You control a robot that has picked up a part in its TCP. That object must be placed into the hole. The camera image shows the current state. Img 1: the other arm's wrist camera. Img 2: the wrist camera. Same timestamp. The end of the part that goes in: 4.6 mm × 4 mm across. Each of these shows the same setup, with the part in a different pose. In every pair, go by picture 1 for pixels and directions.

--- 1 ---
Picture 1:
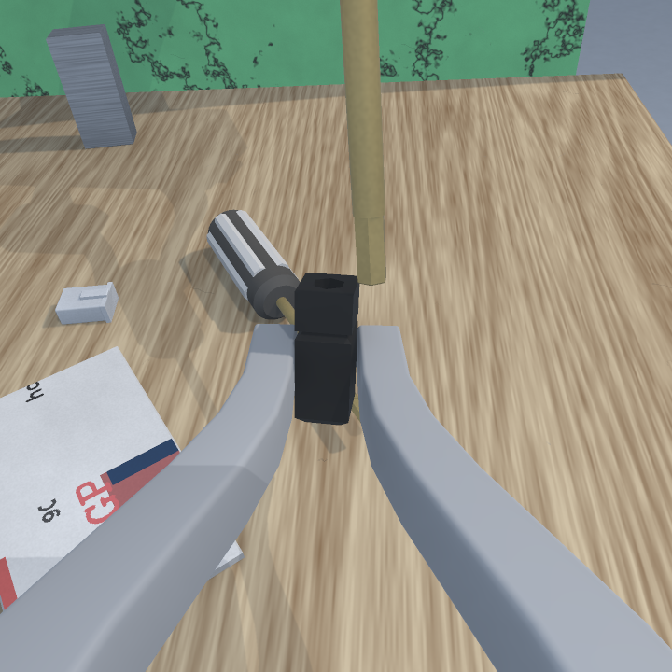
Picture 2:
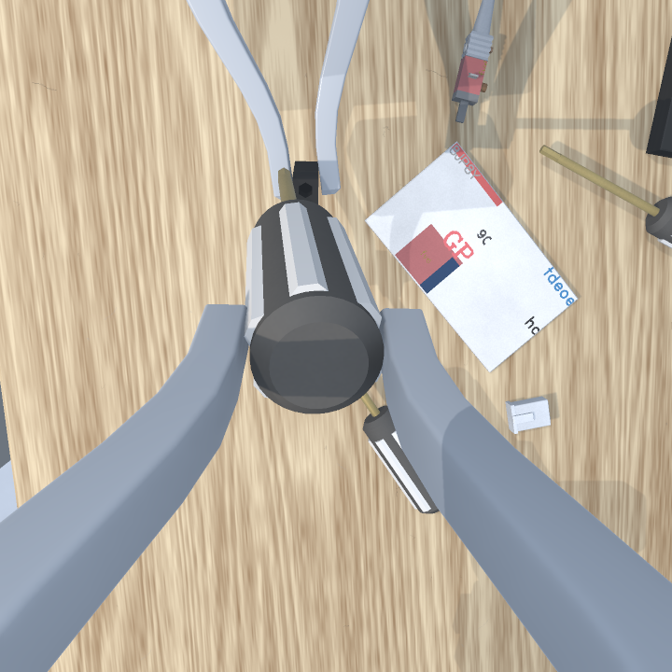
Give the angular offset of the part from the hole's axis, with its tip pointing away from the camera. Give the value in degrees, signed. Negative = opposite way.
1
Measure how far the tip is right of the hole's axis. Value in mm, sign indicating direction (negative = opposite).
7

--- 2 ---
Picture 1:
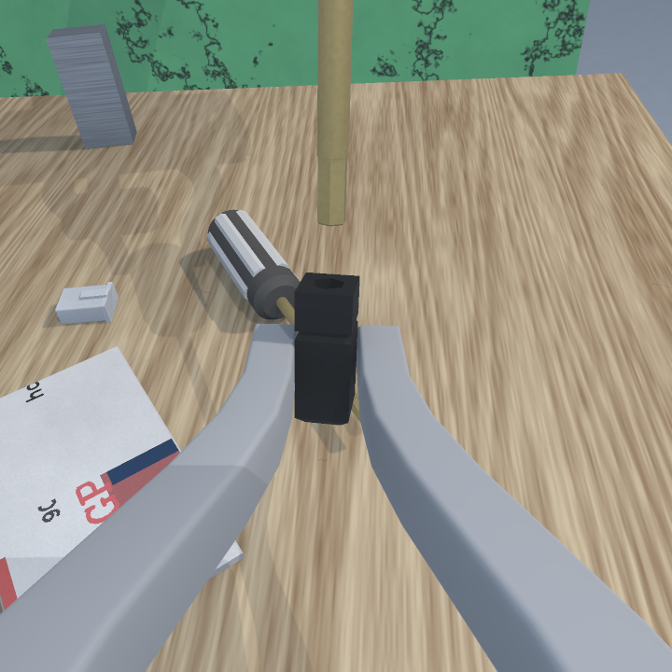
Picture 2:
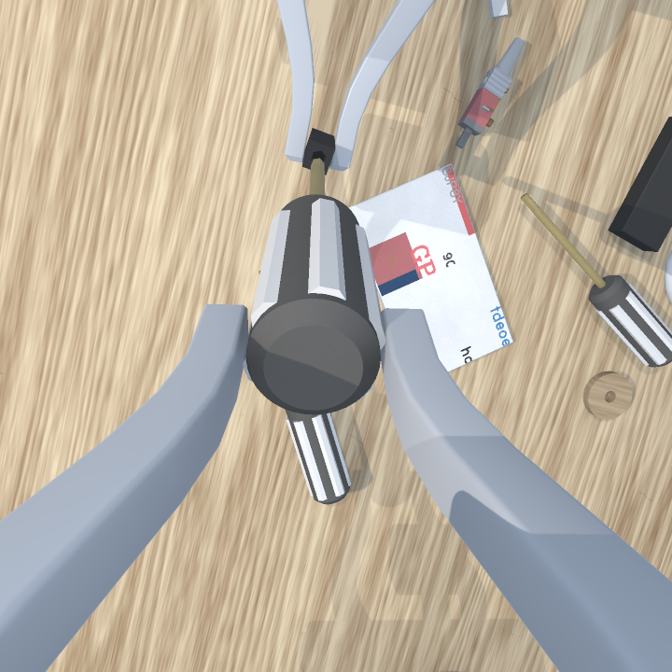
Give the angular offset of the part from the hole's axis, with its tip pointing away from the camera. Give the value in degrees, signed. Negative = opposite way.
1
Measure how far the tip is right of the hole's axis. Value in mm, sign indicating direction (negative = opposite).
0

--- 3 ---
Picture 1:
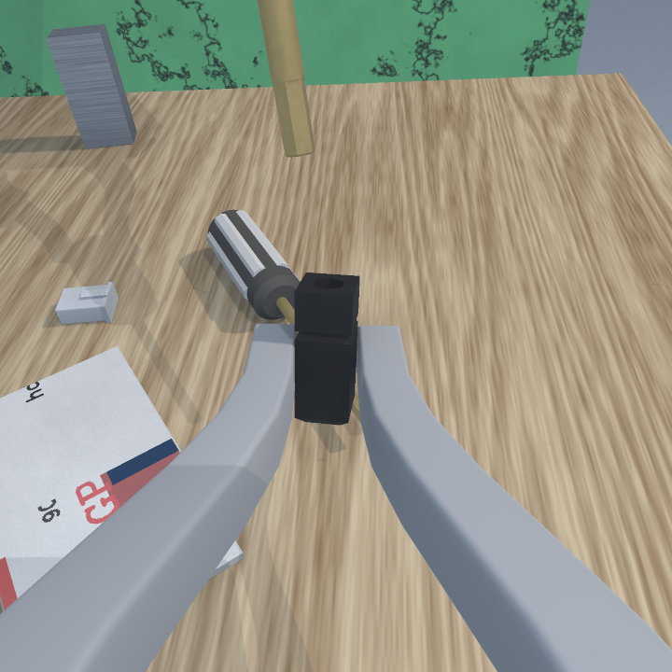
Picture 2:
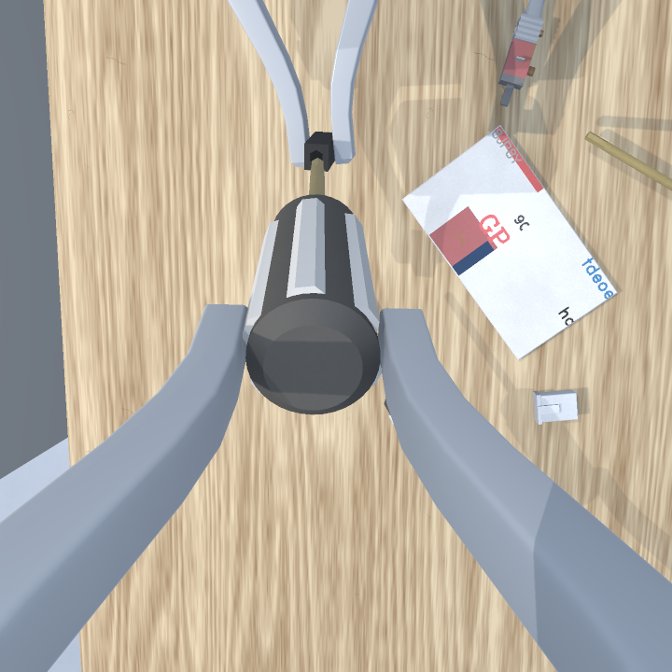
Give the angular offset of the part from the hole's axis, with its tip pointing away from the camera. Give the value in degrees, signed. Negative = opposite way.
-1
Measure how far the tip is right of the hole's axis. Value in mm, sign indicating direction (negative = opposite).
-4

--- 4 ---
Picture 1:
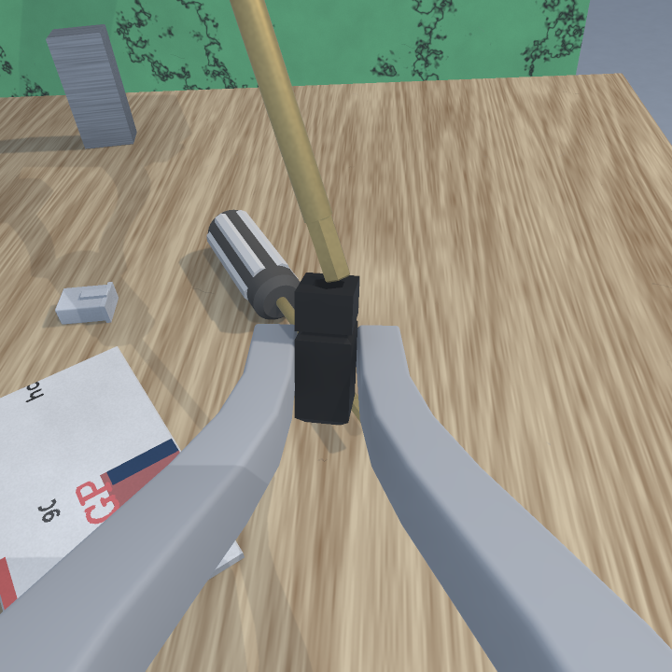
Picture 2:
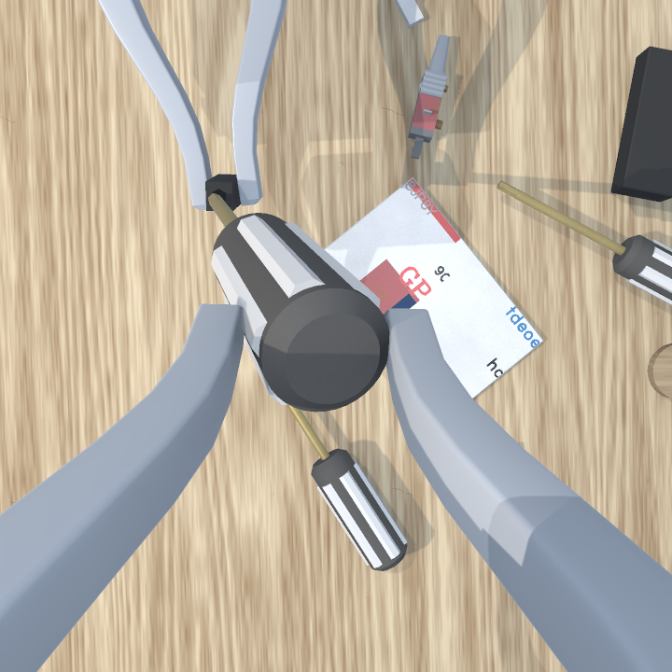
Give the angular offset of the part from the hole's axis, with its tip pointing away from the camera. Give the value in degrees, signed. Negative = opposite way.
-4
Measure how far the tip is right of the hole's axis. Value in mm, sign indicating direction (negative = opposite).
2
